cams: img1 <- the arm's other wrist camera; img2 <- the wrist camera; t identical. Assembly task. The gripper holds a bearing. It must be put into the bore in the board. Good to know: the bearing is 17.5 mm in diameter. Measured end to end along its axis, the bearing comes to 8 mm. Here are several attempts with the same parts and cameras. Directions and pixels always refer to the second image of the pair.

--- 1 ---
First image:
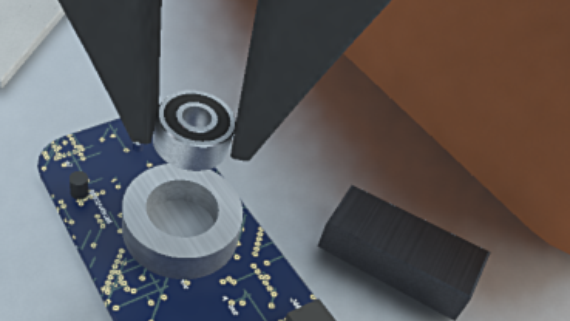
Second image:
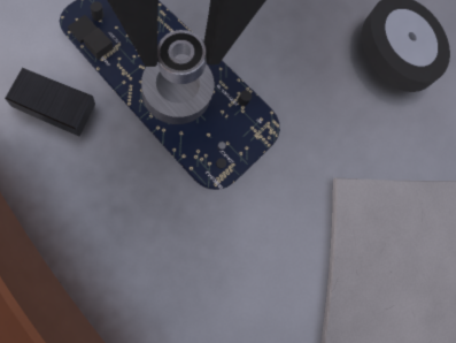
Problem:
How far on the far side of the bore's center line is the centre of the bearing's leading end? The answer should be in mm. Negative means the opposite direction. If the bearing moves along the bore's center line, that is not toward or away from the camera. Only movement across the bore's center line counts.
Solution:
-1.8
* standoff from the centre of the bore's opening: 21.9 mm

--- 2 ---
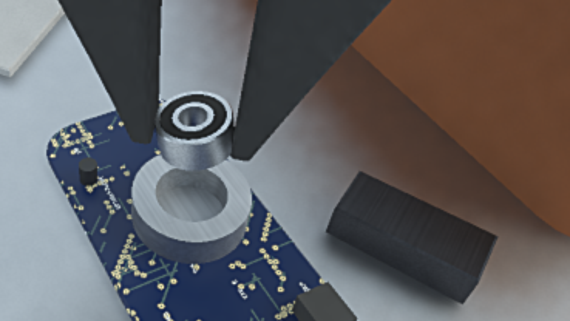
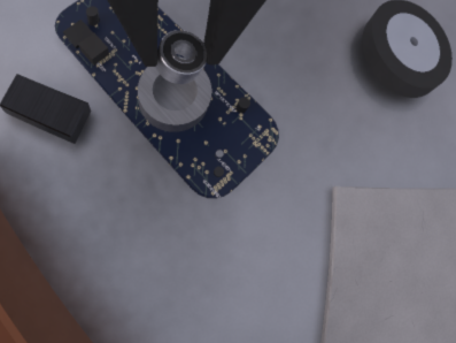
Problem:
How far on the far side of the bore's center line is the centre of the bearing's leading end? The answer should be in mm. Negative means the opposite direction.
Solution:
1.9
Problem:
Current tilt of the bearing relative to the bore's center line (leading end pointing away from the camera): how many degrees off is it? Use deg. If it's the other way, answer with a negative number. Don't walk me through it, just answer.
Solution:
-3
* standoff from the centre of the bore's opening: 20.2 mm

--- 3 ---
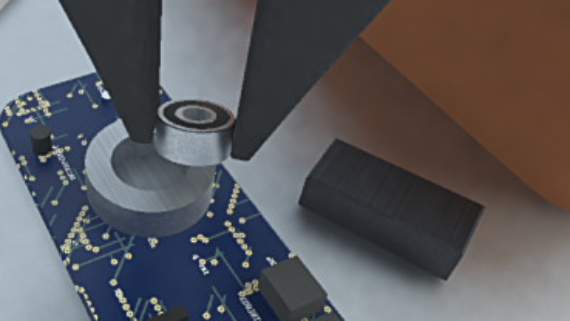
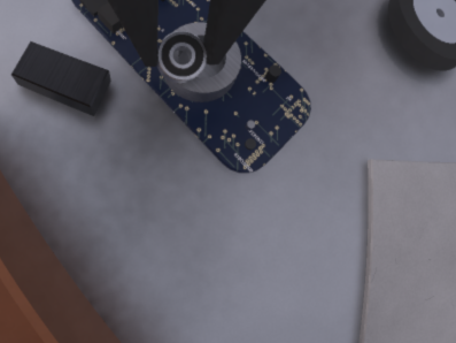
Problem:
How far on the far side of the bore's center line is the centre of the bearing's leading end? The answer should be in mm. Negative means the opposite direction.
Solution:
-5.2
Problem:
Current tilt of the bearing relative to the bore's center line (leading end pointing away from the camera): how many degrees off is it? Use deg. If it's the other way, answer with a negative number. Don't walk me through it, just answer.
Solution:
17
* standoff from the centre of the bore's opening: 3.7 mm
